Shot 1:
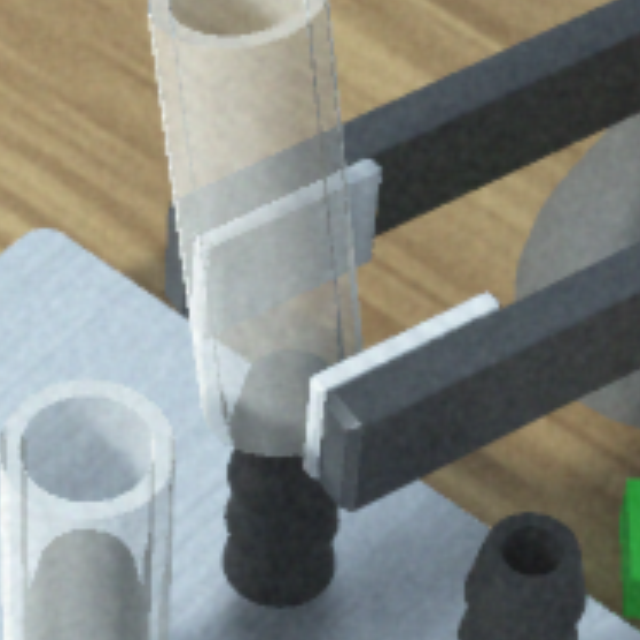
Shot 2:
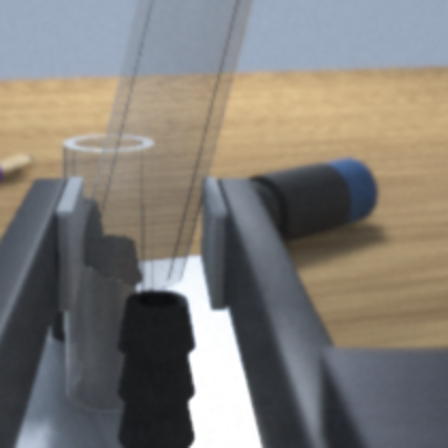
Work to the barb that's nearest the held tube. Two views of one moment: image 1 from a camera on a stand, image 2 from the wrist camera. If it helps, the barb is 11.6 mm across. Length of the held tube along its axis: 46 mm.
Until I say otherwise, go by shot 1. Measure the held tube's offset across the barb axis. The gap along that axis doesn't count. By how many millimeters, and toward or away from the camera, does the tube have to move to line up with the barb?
5.3 mm away from the camera.
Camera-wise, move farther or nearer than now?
Farther
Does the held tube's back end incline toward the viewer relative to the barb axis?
no
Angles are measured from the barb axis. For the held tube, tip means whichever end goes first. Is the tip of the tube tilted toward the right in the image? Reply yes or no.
yes
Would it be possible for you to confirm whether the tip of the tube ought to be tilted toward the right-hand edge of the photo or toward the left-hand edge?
It ought to be tilted toward the left-hand edge.
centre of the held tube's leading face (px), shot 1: (285, 403)
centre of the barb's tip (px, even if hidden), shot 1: (291, 385)
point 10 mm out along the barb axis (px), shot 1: (296, 317)
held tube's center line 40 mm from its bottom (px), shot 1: (244, 52)
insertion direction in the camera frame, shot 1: [-0.03, 0.61, 0.79]
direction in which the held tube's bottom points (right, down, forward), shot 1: [0.10, 0.75, 0.66]
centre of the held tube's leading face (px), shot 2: (130, 267)
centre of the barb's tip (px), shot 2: (157, 299)
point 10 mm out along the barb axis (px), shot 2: (157, 232)
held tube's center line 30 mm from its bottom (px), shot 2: (178, 68)
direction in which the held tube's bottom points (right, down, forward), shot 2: [-0.23, 0.96, 0.13]
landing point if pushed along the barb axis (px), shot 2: (130, 291)
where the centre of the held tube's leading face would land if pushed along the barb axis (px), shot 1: (283, 428)
